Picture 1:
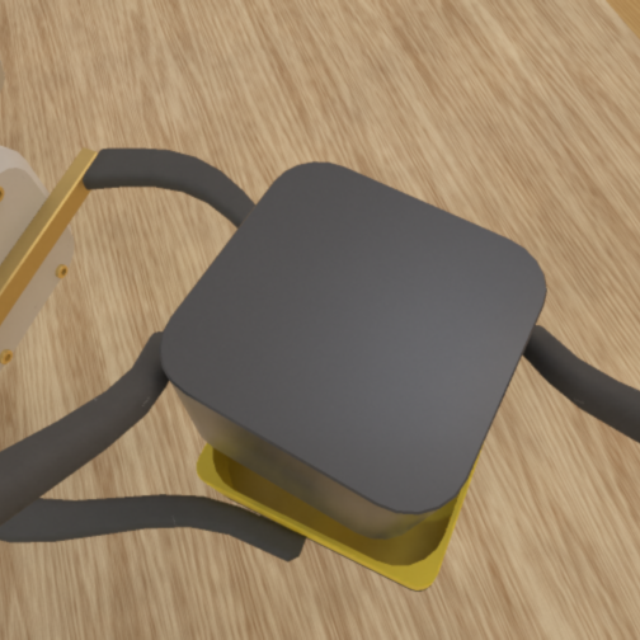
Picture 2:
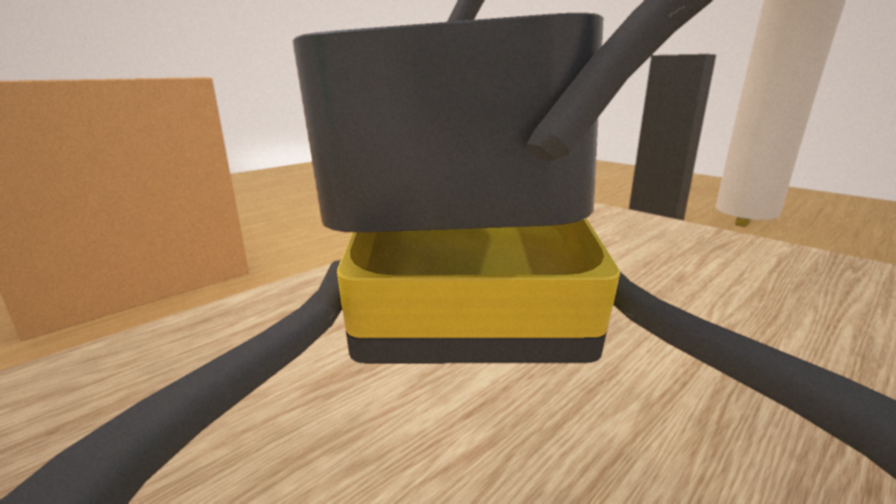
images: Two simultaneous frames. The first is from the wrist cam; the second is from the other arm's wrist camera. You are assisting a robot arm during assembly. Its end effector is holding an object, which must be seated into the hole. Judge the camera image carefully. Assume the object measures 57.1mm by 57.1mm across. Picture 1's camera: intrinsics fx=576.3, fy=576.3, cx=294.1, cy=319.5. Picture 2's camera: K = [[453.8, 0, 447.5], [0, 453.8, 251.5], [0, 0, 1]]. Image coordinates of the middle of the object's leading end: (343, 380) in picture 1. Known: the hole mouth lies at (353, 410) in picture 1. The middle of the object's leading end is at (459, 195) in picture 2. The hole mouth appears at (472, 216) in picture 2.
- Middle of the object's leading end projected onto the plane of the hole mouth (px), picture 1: (346, 391)
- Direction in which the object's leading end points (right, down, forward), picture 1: [0.00, 0.45, 0.89]
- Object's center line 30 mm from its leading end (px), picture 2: (452, 65)
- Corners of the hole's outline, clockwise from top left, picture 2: (377, 178), (558, 178), (618, 274), (340, 275)
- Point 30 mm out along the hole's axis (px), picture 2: (475, 98)
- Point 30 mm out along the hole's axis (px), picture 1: (341, 361)
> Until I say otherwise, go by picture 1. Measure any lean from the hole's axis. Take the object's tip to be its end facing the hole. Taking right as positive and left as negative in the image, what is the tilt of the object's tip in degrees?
-9°
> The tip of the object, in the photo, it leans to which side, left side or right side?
left
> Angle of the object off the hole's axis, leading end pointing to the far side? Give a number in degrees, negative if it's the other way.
3
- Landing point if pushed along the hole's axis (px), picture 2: (459, 222)
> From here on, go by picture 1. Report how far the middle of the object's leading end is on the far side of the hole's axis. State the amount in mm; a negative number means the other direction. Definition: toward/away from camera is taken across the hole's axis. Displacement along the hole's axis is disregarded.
5
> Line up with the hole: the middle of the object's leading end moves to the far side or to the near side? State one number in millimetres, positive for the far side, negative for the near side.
-5
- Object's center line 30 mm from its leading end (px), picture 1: (355, 324)
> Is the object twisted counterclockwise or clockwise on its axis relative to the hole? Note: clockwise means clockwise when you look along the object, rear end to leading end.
Clockwise
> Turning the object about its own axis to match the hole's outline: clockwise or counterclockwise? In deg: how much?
Counterclockwise, 4°
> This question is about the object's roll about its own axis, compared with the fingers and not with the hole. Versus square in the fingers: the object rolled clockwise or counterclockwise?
Clockwise
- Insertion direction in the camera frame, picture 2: [0.00, 0.87, 0.49]
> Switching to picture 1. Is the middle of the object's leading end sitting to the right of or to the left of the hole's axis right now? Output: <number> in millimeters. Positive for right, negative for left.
-1
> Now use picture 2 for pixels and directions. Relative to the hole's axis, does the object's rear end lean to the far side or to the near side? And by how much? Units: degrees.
Far side, 9°
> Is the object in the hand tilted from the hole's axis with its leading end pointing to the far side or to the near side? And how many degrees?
Near side, 9°
